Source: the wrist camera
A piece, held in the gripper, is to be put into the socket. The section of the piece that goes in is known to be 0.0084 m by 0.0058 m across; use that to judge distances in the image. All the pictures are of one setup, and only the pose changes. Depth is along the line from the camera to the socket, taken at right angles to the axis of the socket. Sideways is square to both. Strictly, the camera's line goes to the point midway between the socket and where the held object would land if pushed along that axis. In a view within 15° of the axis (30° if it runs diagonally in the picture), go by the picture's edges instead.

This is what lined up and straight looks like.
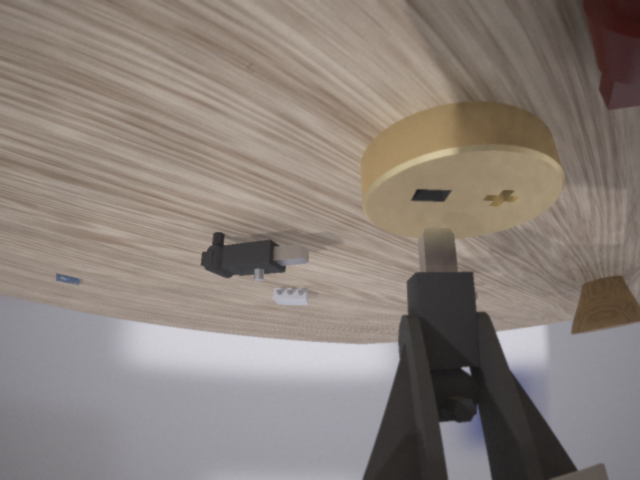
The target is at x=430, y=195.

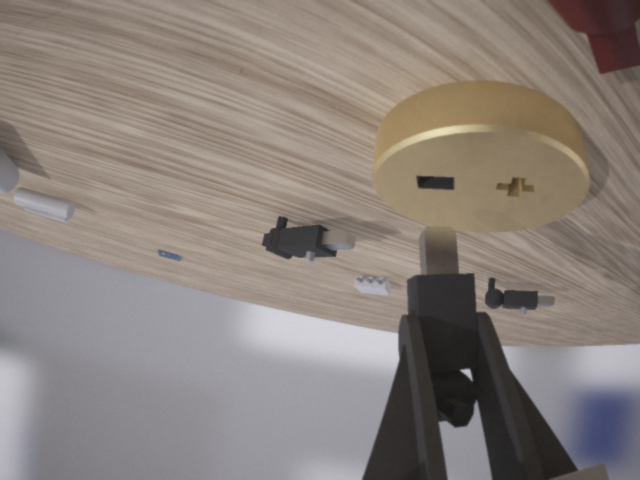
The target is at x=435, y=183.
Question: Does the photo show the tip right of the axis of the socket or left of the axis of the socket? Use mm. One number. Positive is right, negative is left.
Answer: +0.9
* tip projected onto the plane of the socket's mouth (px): x=438, y=186
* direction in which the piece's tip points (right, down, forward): [0.00, -0.97, 0.23]

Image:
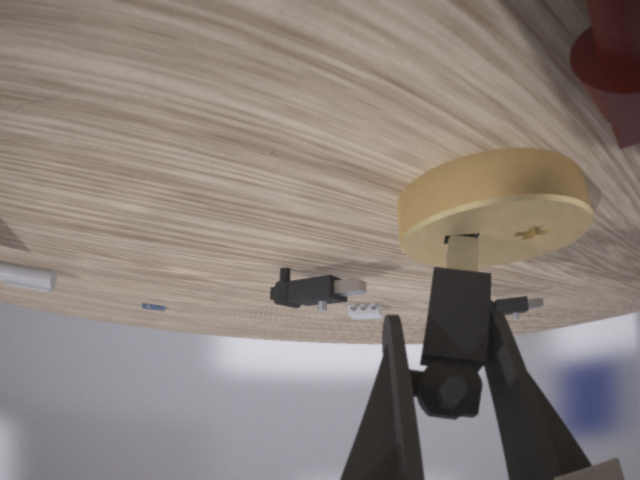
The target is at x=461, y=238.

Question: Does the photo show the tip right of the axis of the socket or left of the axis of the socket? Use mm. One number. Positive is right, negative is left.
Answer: +0.4
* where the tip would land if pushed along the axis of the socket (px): x=462, y=236
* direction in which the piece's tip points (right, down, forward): [0.26, -0.82, 0.52]

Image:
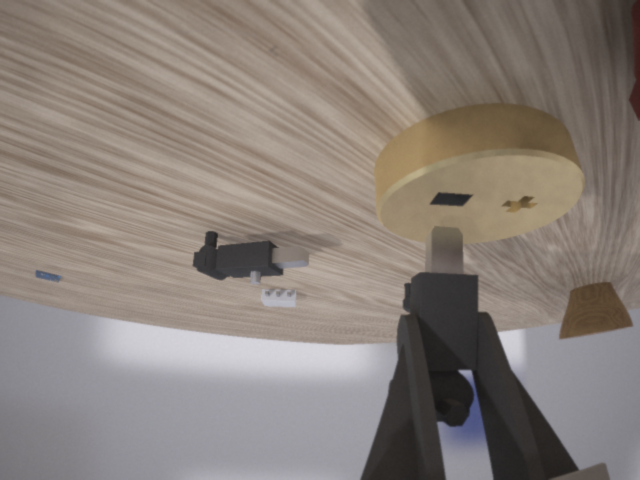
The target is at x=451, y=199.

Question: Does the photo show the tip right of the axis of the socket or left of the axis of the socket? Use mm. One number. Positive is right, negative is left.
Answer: -2.9
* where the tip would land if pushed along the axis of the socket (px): x=440, y=204
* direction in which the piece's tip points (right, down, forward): [0.07, -0.96, 0.25]

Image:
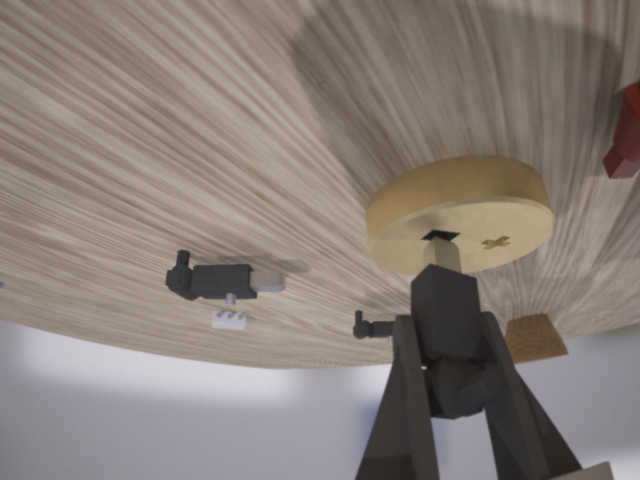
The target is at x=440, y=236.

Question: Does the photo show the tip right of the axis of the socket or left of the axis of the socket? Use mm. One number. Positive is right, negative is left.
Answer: -0.5
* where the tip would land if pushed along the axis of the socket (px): x=438, y=234
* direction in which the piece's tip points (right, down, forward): [0.12, -0.77, 0.63]

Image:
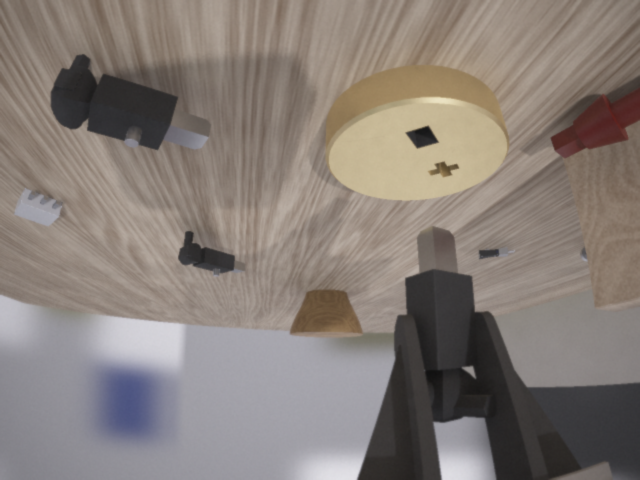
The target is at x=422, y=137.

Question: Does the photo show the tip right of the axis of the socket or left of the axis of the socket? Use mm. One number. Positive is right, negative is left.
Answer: +0.1
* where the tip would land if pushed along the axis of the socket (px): x=422, y=137
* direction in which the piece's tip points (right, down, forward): [0.01, -0.94, 0.33]

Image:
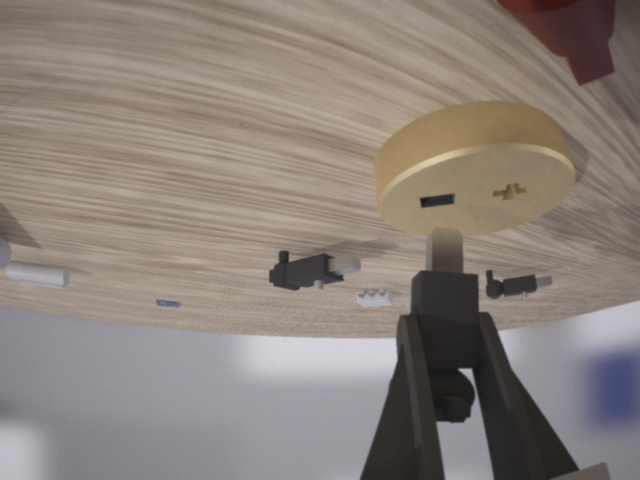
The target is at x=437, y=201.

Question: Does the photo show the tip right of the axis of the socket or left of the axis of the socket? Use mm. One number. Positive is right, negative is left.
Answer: +0.6
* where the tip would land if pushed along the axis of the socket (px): x=438, y=194
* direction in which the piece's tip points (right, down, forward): [0.10, -0.94, 0.32]

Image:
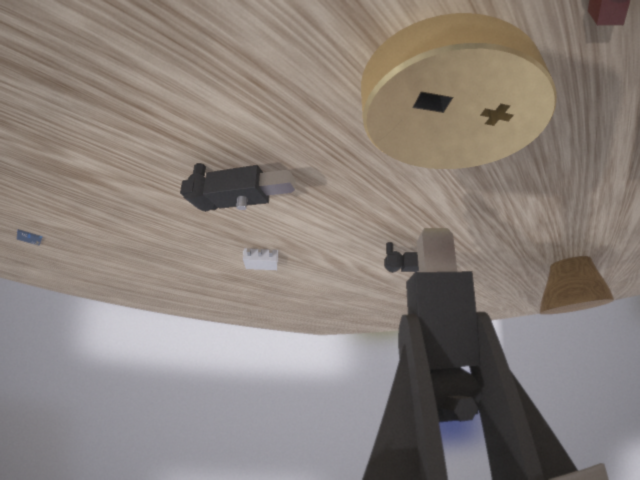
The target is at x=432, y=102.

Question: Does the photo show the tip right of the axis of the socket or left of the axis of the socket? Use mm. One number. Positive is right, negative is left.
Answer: -5.0
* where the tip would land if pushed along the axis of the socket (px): x=419, y=124
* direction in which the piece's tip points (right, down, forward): [0.00, -0.94, 0.35]
